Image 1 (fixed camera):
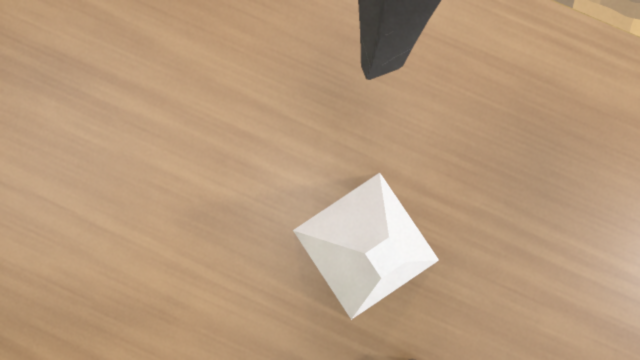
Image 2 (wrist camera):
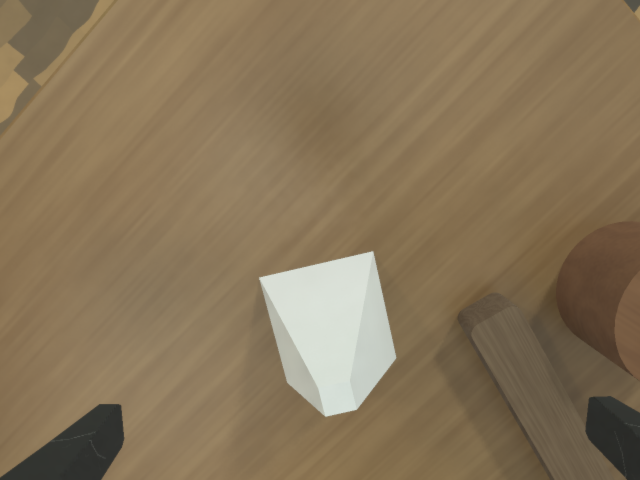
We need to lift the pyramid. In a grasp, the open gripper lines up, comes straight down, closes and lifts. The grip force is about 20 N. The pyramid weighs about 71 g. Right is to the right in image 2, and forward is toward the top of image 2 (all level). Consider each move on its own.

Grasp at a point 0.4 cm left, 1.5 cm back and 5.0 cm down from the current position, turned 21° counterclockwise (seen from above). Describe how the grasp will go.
It's held firmly, and lifts cleanly.

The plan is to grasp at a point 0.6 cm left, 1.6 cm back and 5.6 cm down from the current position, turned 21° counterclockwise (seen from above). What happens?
It's held firmly, and lifts cleanly.

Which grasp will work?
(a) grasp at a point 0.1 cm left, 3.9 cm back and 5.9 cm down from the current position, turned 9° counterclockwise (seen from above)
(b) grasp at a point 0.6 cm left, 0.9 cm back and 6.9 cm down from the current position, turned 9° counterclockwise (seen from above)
(b)

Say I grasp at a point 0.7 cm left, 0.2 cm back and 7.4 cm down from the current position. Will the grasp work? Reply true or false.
true

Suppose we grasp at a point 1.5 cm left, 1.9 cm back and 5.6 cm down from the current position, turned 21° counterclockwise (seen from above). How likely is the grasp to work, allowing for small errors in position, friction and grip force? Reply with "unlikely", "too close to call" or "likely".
likely
